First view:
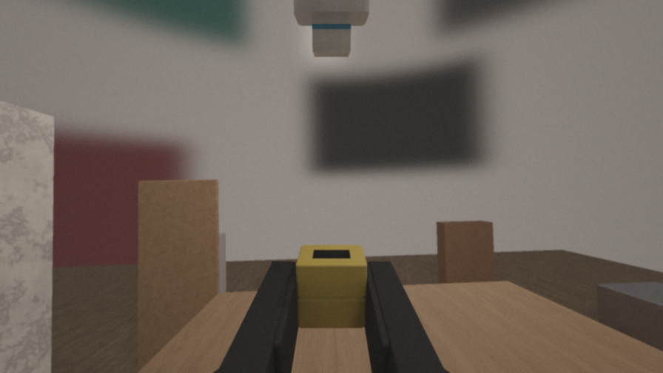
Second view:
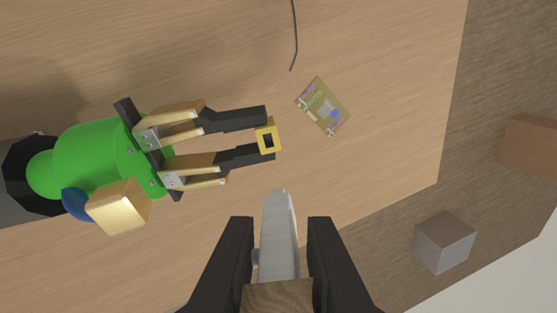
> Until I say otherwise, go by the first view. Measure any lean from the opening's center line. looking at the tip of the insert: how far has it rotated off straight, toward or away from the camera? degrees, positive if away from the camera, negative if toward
+8°
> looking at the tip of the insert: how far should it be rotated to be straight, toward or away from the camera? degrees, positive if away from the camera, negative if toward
-8°
